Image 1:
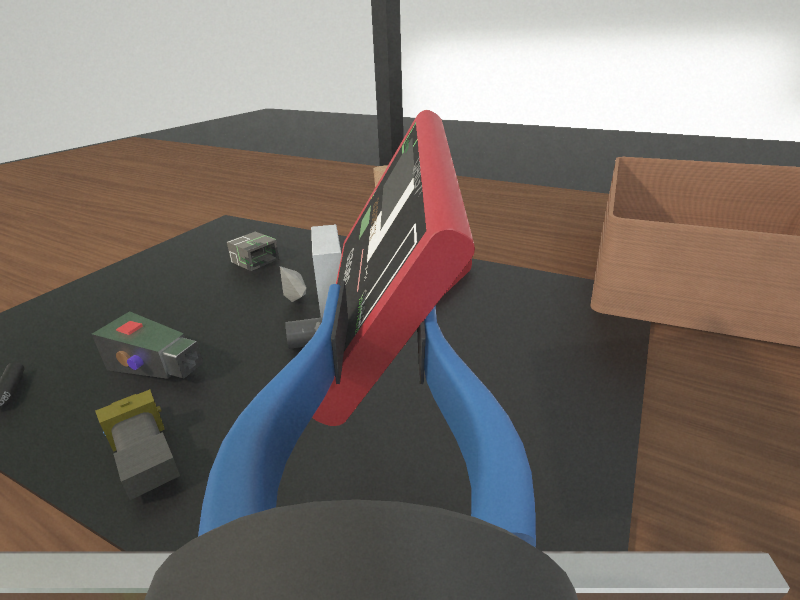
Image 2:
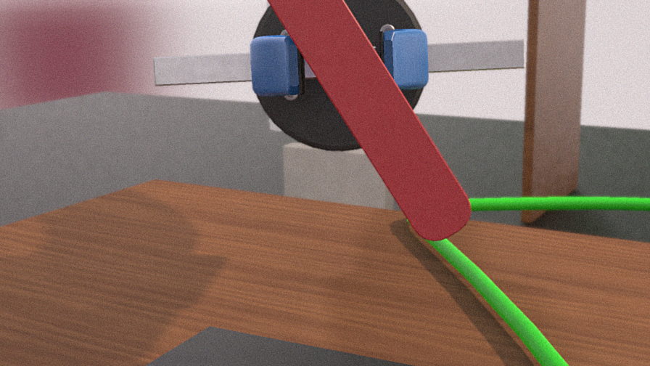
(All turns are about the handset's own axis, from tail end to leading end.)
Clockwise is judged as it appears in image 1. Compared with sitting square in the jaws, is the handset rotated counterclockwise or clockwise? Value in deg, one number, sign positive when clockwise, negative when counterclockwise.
+30.0
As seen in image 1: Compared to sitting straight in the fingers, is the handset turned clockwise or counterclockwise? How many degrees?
Clockwise, 30.0°
